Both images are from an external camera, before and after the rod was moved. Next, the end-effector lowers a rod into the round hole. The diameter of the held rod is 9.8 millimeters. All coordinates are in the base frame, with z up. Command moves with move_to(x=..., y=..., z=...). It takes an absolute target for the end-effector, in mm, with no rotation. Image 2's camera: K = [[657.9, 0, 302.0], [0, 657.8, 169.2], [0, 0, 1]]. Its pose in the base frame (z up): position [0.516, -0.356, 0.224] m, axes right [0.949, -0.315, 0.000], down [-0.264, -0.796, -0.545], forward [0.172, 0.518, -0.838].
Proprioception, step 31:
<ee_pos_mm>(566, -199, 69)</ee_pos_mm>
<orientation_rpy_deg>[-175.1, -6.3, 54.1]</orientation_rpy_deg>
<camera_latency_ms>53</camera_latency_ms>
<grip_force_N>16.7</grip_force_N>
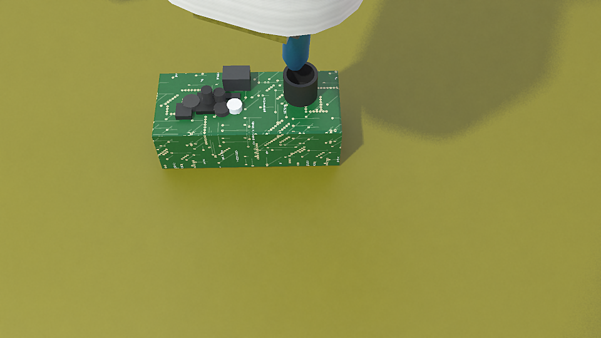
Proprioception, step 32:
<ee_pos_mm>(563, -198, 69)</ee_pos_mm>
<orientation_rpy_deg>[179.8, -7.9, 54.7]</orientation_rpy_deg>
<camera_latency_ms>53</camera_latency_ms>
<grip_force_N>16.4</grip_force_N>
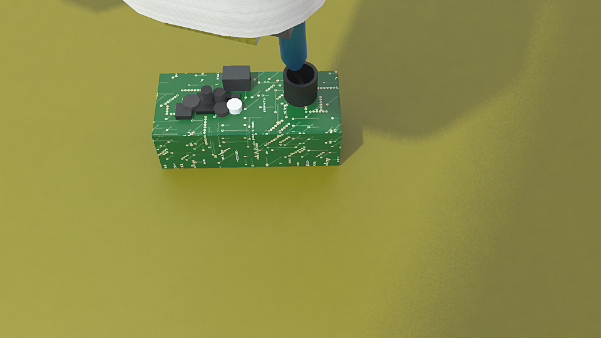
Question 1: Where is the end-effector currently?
(563, -198, 69)
